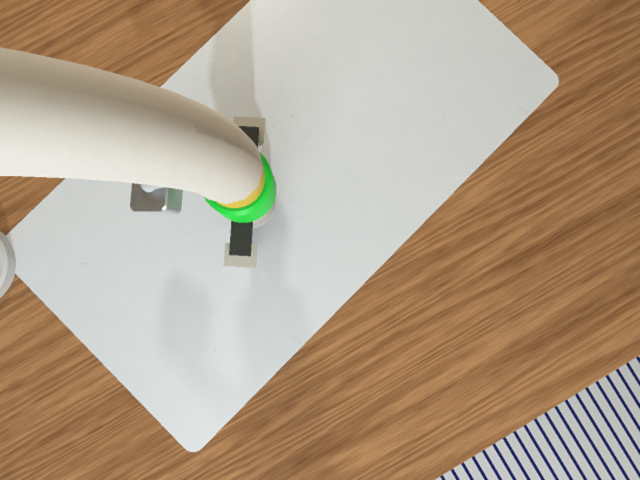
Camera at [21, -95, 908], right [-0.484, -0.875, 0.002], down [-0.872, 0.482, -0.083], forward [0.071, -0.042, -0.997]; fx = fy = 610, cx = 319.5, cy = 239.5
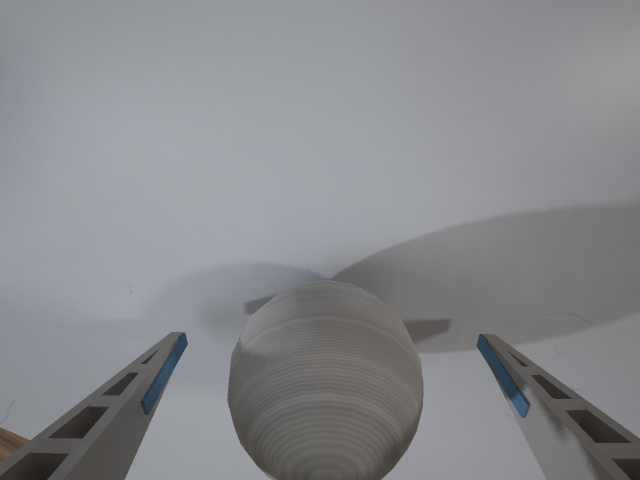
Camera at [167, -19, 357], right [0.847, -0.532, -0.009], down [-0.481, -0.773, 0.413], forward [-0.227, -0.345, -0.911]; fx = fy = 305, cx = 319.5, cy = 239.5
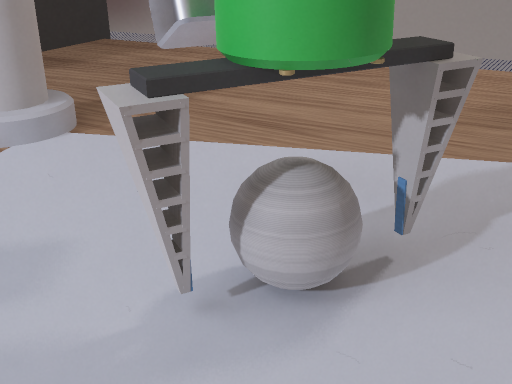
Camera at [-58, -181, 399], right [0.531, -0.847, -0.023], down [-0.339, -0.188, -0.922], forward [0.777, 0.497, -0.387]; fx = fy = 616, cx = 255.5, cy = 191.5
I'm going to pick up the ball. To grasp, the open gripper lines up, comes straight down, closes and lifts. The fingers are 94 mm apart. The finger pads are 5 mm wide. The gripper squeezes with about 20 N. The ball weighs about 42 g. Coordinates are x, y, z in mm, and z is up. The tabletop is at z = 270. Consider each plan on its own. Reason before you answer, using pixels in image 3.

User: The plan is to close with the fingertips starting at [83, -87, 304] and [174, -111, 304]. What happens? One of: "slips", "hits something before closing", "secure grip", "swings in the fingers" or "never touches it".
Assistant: Open fingertips: [249, 262] and [417, 181]
Their height above the table: 34 mm
Way in: clear.
The fingers overlap it by 8 mm from their tips.
They meet a corner or a slope.
That's too steep for friction to hold.
Answer: slips

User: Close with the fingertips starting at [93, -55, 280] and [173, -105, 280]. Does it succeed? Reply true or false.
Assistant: Open fingertips: [190, 287] and [397, 233]
Their height above the table: 10 mm
Way in: clear.
The fingers overlap it by 41 mm from their tips.
Width at the pads: 51 mm
Once gripped, the pads press on it head-on.
Weight: about 42 g
Center of mass: [295, 223], 1 mm horizontally from the middle of where it's gripped
The pads can hold that.
Answer: true

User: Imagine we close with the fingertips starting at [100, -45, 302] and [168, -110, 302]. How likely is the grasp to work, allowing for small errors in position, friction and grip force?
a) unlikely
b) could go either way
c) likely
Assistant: Open fingertips: [177, 222] and [409, 192]
Their height above the table: 32 mm
Way in: clear.
The fingers overlap it by 20 mm from their tips.
Width at the pads: 48 mm
Once gripped, the pads press on it about 10° from head-on.
Weight: about 42 g
Center of mass: [295, 223], 1 mm horizontally from the middle of where it's gripped
The pads can hold that.
Answer: c

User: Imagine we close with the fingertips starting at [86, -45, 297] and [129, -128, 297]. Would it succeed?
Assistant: Open fingertips: [153, 247] and [422, 252]
Their height above the table: 27 mm
Way in: clear.
The fingers overlap it by 9 mm from their tips.
They only catch its edge, so the first finger pushes it aside.
Answer: No

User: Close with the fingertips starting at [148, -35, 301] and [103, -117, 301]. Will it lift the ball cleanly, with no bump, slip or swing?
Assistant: Open fingertips: [228, 175] and [362, 266]
Their height above the table: 31 mm
Way in: clear.
The fingers overlap it by 19 mm from their tips.
Width at the pads: 48 mm
Once gripped, the pads press on it about 15° from head-on.
Weight: about 42 g
Center of mass: [295, 223], 6 mm horizontally from the middle of where it's gripped
The pads can hold that.
Answer: Yes.
